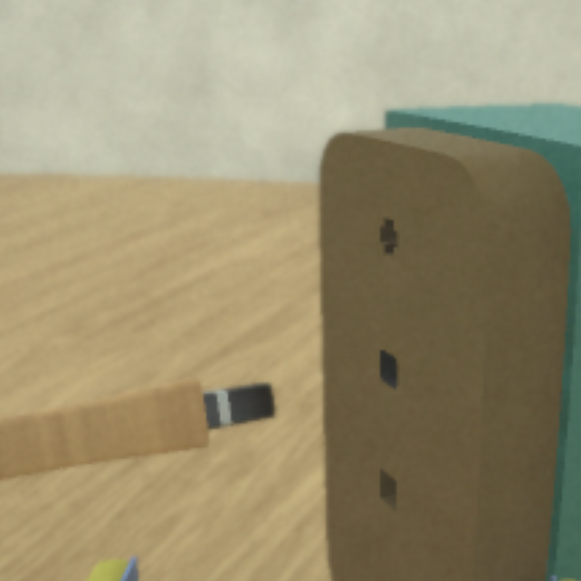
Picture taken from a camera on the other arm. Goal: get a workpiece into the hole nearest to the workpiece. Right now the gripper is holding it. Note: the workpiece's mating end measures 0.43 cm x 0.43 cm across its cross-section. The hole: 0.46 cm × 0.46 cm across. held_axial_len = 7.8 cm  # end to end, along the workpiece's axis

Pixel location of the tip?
(266, 399)

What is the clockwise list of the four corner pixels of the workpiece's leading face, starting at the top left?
(255, 382), (272, 382), (277, 417), (260, 417)

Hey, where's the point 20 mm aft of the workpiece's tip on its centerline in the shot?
(114, 427)

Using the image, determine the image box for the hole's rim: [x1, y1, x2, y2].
[380, 348, 397, 390]

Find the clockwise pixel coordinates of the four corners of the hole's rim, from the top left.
(380, 348), (397, 358), (397, 390), (380, 380)

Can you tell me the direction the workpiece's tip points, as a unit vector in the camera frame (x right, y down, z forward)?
[0.82, -0.16, 0.55]

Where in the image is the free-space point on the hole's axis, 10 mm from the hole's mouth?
(320, 382)

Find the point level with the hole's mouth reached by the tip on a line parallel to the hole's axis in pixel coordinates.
(395, 374)

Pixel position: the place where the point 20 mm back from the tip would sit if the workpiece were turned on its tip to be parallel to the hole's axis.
(108, 430)

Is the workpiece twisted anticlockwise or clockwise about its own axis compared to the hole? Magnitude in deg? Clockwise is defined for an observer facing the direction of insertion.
Unclear from this view: somewhere between 9 degrees anticlockwise and 45 degrees anticlockwise. I'd look again from closer, or from another side.

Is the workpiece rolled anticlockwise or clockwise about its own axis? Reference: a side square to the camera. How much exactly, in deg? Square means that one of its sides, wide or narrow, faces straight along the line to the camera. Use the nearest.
Hard to tell from this view: somewhere between 18 degrees clockwise and 18 degrees anticlockwise. I'd look again from closer, or from another side.

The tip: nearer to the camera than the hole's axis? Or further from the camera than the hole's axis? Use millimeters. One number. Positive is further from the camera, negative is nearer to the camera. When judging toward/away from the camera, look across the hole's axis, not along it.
-1.7

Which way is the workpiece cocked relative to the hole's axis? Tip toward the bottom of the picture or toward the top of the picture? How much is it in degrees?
1 degree down

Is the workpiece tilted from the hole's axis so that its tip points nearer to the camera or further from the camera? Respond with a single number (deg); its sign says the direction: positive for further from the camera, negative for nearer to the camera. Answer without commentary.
+8

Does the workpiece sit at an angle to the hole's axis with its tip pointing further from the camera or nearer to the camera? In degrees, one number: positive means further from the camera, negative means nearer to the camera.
+8

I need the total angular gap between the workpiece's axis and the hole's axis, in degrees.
8
